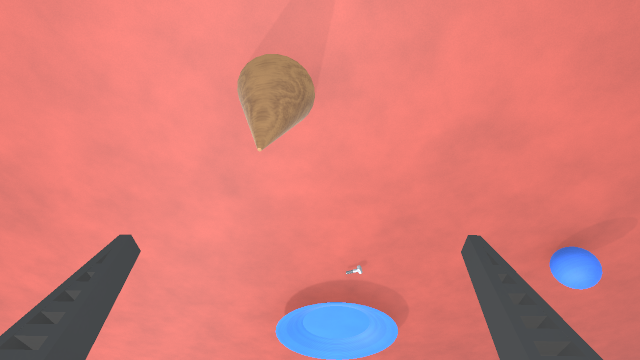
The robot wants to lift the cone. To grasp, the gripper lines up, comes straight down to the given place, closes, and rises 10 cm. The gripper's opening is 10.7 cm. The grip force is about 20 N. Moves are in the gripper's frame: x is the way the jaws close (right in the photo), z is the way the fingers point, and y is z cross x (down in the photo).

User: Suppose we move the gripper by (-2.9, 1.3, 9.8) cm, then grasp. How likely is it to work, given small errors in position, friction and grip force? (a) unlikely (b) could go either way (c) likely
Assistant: b
